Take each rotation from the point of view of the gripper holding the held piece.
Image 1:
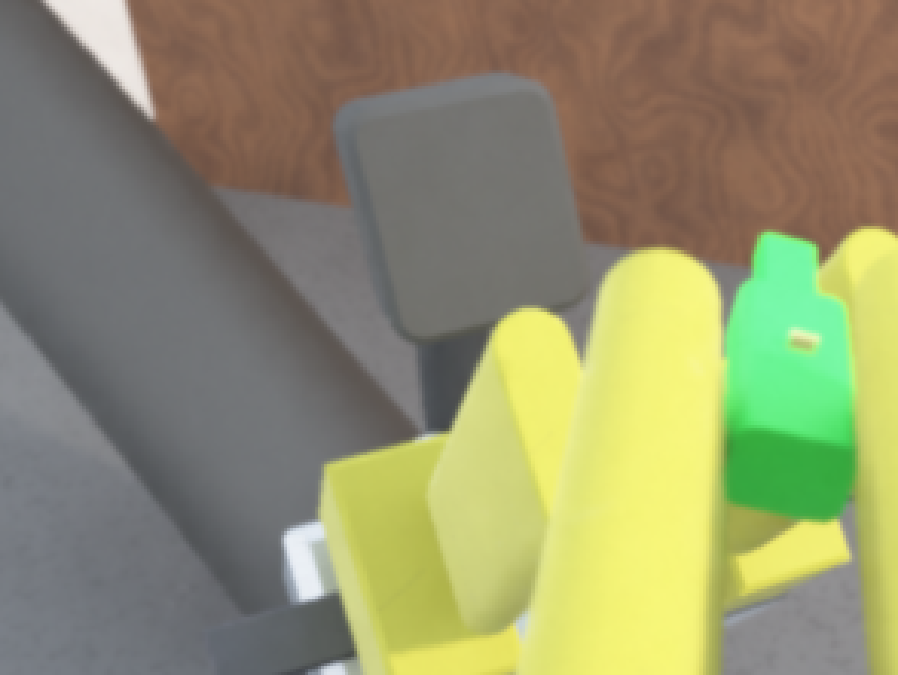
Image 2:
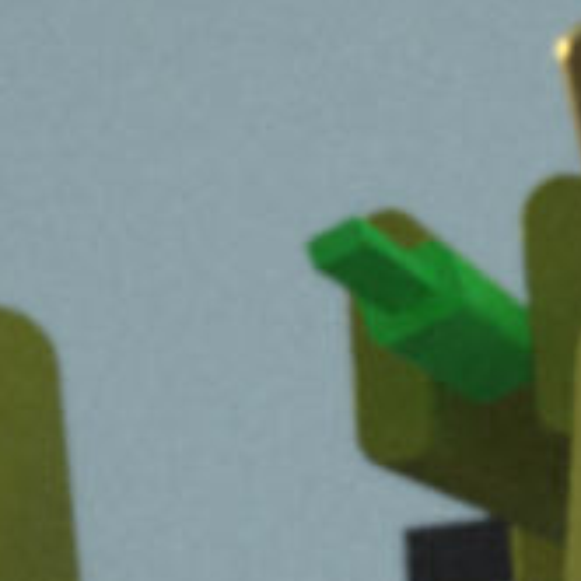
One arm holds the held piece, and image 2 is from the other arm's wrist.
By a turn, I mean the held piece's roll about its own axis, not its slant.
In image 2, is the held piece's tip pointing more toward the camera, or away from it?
Toward

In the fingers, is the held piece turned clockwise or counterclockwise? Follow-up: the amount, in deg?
17 deg clockwise
